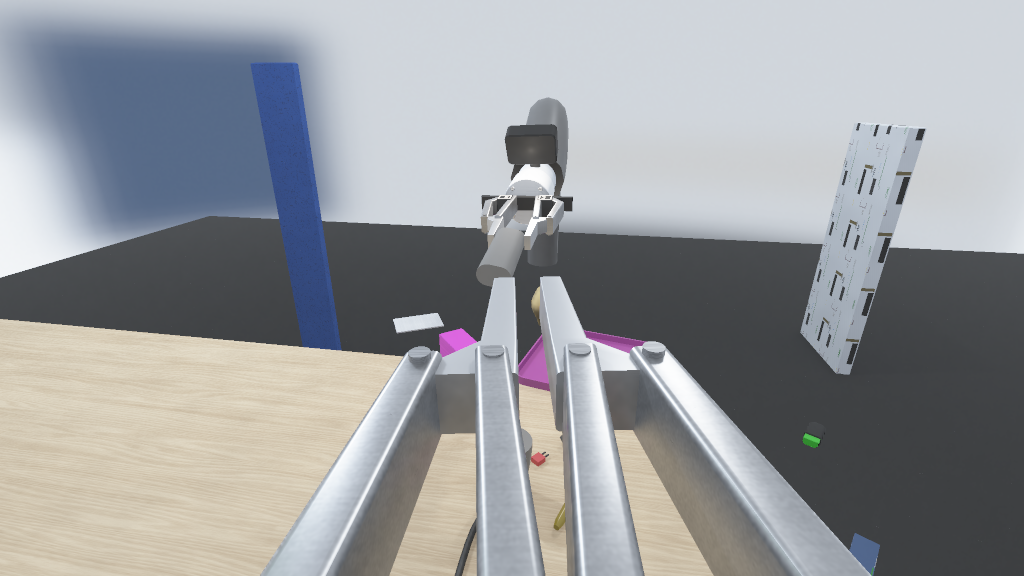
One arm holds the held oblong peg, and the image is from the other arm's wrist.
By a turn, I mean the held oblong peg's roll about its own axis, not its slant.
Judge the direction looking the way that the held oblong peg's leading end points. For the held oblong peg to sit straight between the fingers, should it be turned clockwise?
yes
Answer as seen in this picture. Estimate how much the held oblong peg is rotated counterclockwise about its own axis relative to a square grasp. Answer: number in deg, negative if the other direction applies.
-11
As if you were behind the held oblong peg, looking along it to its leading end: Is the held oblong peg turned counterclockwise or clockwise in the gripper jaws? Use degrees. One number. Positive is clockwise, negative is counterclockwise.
-11
